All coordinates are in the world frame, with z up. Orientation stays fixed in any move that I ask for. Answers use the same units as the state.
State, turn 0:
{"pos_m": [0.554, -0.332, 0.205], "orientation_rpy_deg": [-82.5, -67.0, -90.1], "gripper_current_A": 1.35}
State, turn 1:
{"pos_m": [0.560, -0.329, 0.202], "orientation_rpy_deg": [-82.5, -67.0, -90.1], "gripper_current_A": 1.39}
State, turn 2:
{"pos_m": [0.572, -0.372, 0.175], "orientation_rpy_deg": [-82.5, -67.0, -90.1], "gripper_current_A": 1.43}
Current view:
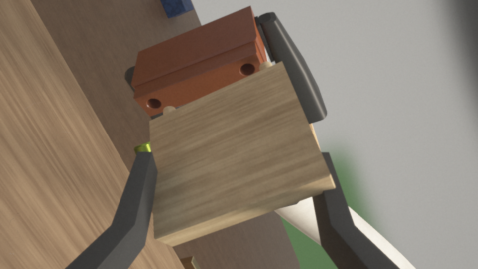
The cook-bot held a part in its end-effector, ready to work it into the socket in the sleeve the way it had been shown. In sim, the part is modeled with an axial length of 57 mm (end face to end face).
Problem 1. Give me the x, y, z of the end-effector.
[0.572, -0.372, 0.175]
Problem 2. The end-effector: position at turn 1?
[0.560, -0.329, 0.202]
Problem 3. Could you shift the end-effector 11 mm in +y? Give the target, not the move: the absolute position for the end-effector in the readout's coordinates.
[0.572, -0.361, 0.175]
